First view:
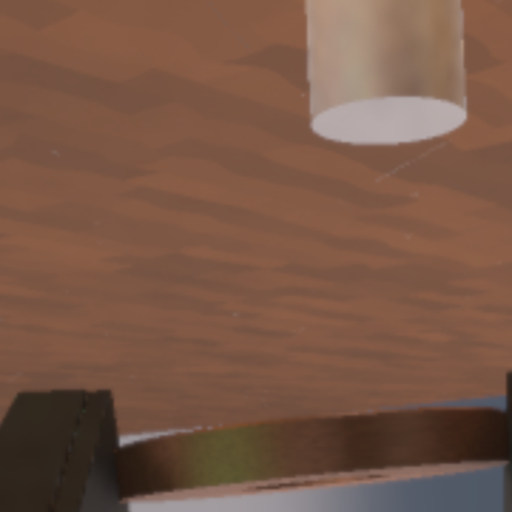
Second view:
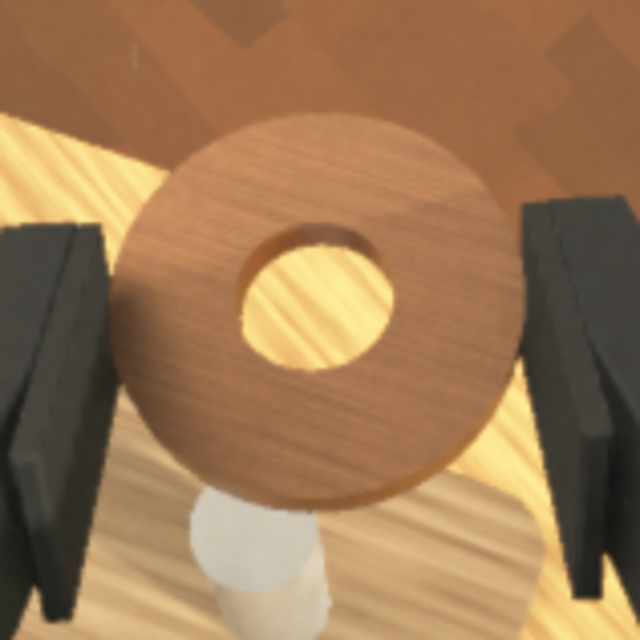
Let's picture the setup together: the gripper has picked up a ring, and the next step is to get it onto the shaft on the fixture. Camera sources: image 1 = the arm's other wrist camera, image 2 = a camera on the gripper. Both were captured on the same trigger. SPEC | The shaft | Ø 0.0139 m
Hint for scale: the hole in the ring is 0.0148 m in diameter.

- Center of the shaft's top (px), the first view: [388, 121]
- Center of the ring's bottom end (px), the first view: [310, 431]
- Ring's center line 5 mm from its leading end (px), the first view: [315, 482]
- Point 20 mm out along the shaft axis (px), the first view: [398, 342]
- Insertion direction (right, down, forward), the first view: [-0.04, -1.00, 0.05]
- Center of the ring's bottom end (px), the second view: [318, 315]
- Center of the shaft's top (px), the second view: [253, 528]
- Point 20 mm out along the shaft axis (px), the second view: [236, 475]
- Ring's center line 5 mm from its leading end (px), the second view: [313, 294]
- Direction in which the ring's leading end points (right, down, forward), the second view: [0.10, 0.40, 0.91]
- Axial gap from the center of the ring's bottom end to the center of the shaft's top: 26.7 mm
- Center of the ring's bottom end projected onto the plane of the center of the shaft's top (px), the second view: [328, 408]
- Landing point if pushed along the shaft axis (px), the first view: [298, 166]
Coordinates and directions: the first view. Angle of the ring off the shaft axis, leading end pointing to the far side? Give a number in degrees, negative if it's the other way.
0
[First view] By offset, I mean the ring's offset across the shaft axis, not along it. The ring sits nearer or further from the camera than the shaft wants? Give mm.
Further, 13.3 mm.
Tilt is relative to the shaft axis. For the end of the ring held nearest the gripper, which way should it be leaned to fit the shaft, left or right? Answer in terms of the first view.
left
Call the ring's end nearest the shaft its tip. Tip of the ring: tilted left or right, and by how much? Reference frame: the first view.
Left by 3°
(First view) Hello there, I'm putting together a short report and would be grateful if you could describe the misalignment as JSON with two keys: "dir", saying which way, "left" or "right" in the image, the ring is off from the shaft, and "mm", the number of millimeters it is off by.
{"dir": "left", "mm": 8.7}
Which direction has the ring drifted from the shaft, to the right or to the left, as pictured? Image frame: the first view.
It has drifted to the left.
